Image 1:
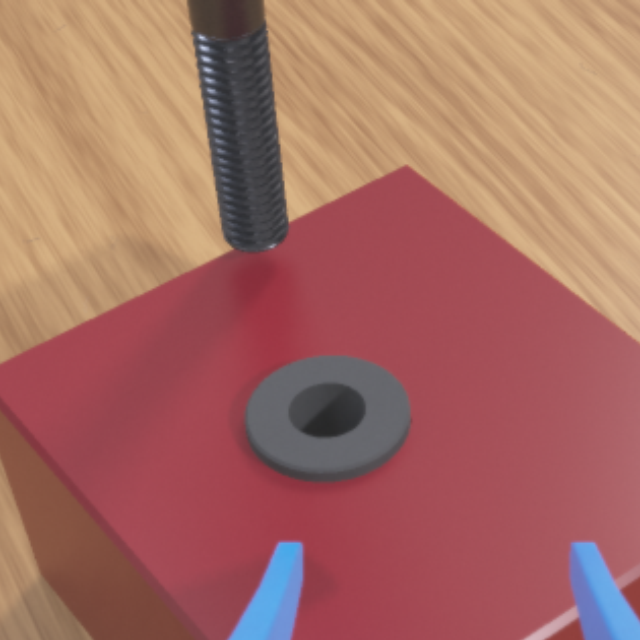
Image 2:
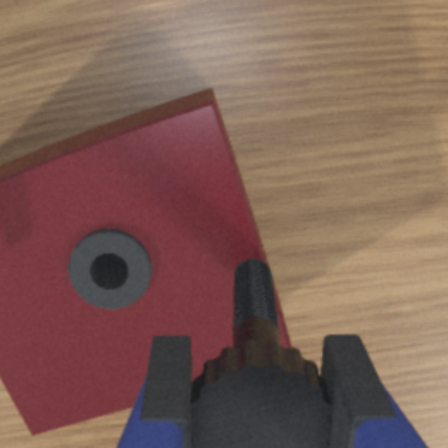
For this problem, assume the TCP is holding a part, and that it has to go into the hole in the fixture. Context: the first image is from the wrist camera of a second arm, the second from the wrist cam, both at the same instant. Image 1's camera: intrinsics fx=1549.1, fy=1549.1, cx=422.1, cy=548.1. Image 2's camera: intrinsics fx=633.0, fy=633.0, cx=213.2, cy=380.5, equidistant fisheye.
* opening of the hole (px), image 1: [327, 409]
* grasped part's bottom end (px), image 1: [255, 231]
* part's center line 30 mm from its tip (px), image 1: [232, 54]
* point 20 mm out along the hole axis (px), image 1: [314, 293]
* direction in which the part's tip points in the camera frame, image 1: [0.02, 0.61, 0.79]
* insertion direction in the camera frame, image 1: [0.03, 0.64, 0.76]
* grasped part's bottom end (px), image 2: [253, 275]
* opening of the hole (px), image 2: [109, 271]
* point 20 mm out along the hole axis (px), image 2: [97, 302]
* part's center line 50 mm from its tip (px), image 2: [258, 373]
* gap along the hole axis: 1.7 mm
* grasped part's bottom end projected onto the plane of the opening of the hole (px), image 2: [252, 273]
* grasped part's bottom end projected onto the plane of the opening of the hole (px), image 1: [257, 241]
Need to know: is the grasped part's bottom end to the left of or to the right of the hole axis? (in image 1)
left
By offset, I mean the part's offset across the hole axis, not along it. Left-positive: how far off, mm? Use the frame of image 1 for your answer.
6.7 mm
